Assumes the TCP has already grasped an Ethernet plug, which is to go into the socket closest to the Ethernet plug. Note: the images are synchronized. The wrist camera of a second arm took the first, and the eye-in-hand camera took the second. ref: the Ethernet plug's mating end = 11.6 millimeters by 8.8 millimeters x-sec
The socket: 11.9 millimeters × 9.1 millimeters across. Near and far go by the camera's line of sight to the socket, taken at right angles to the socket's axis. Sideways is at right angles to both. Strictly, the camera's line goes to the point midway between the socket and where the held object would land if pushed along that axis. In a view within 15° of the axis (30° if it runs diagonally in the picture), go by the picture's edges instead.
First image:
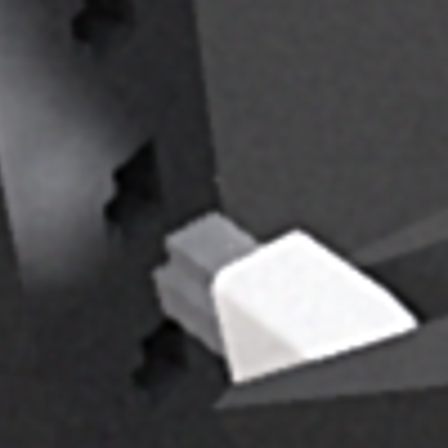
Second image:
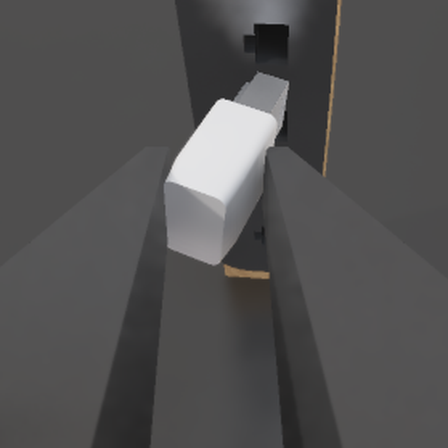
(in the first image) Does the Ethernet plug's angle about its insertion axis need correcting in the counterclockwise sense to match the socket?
Yes.

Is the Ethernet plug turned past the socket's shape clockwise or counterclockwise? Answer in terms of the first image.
clockwise

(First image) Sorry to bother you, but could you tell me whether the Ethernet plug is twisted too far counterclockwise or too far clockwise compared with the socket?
Clockwise

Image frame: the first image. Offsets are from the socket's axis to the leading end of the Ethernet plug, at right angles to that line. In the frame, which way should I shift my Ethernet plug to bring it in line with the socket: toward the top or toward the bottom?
top

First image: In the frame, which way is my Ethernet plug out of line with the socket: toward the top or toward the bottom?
bottom

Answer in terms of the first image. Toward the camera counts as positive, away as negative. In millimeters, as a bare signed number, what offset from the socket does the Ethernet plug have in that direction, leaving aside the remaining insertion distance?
-6.7

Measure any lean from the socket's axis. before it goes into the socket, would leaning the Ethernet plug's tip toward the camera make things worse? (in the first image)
no

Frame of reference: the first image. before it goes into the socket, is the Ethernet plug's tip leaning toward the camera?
no

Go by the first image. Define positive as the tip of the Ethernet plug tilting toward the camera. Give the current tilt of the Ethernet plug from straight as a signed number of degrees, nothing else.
-21
